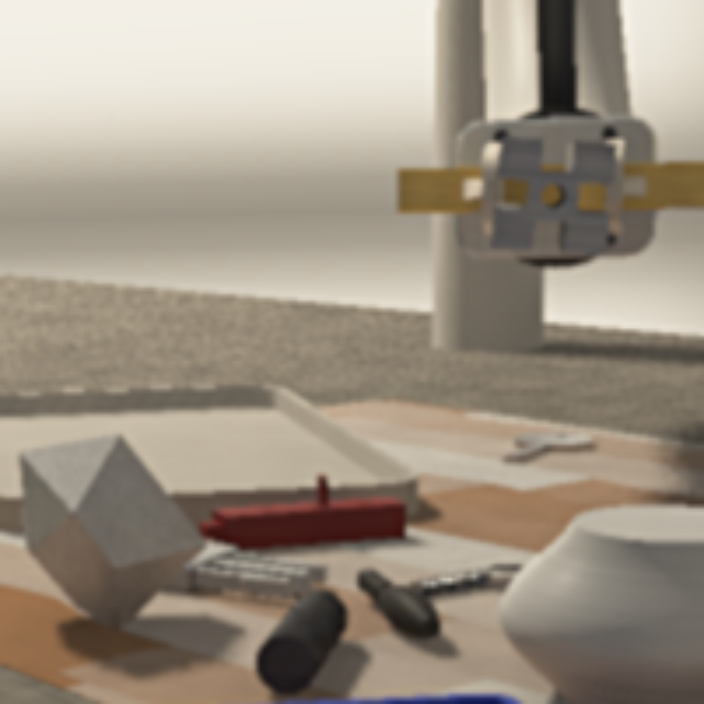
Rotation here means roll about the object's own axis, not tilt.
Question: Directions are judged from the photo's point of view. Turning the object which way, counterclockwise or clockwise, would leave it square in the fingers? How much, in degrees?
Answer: 5 degrees counterclockwise

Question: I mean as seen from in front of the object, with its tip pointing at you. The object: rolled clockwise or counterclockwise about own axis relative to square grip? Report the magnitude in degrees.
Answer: 5 degrees clockwise

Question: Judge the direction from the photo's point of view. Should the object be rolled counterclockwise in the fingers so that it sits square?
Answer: yes
